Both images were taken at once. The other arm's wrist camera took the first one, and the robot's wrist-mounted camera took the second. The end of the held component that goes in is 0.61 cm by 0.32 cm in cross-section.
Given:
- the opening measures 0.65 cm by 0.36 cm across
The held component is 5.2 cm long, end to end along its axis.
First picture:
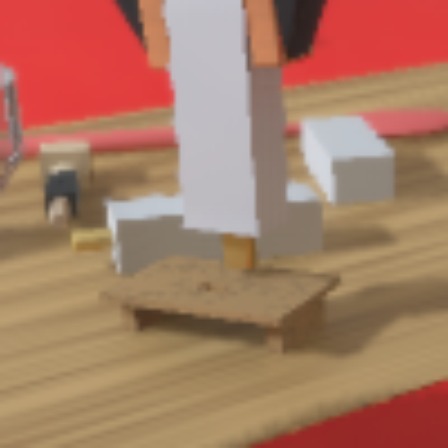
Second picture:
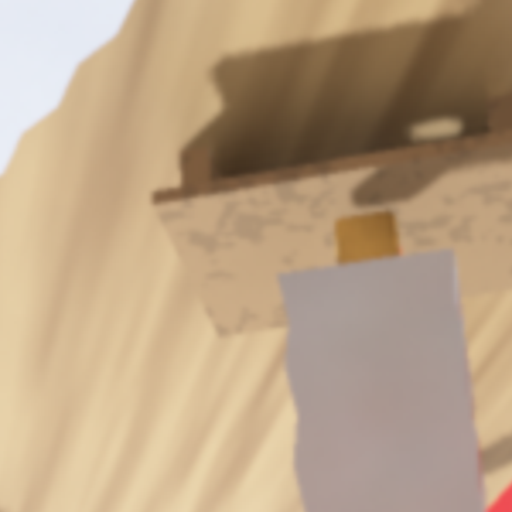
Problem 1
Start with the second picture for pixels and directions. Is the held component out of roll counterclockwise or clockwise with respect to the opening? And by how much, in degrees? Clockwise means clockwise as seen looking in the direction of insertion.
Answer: clockwise, 2 deg
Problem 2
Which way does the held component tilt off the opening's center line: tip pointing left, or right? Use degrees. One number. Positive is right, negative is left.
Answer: 0
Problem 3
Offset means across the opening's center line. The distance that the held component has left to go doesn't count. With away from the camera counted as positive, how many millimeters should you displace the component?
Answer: 8.1 mm
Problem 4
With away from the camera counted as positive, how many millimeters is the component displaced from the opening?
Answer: -8.1 mm
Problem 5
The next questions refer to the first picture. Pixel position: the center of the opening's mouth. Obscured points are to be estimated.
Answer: (214, 287)
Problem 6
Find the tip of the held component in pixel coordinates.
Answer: (240, 266)
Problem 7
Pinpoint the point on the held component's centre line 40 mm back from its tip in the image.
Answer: (225, 54)
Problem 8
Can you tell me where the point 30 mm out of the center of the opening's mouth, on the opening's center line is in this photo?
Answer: (202, 128)
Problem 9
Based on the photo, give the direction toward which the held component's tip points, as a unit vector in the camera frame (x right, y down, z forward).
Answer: [0.01, 0.94, 0.35]
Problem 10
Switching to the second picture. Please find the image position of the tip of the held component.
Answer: (365, 223)
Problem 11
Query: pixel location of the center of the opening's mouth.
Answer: (368, 257)
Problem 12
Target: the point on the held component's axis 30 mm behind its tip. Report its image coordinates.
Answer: (395, 500)
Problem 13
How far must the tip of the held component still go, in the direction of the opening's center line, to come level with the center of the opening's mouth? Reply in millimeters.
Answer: 1.8 mm
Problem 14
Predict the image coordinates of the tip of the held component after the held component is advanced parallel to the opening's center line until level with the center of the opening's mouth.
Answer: (364, 208)
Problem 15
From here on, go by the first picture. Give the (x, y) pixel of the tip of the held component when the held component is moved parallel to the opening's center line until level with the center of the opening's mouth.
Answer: (241, 274)
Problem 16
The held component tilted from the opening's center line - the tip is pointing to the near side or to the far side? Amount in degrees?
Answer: 0 deg
